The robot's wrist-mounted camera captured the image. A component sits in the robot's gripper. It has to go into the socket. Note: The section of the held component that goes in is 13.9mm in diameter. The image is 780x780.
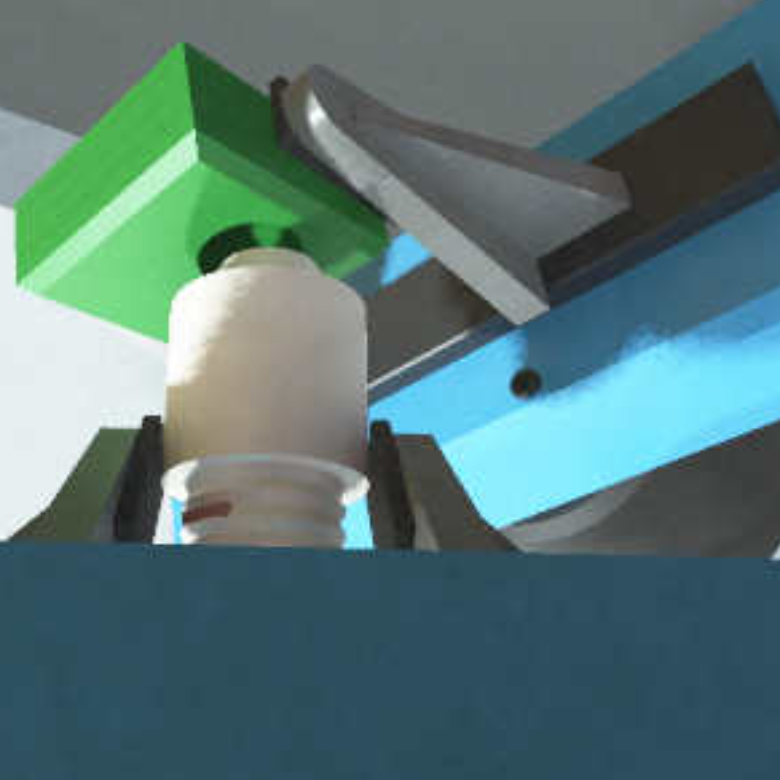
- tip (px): [269, 273]
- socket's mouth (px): [250, 256]
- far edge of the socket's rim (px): [255, 286]
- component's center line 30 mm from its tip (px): [264, 487]
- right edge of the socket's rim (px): [302, 247]
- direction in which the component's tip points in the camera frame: [0.03, -0.94, 0.35]
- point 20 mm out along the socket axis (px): [271, 387]
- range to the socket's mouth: 12.8 cm
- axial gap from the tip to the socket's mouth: 2 mm
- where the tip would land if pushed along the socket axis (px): [267, 263]

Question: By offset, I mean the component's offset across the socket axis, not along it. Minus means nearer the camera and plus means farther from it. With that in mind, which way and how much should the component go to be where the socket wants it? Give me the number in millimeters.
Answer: -2 mm

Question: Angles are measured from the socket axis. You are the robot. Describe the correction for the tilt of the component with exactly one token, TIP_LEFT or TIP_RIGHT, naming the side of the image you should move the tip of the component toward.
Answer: TIP_LEFT

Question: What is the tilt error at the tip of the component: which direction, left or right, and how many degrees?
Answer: Right, 9°

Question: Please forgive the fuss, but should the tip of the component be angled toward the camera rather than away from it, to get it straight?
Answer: No
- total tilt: 11 deg
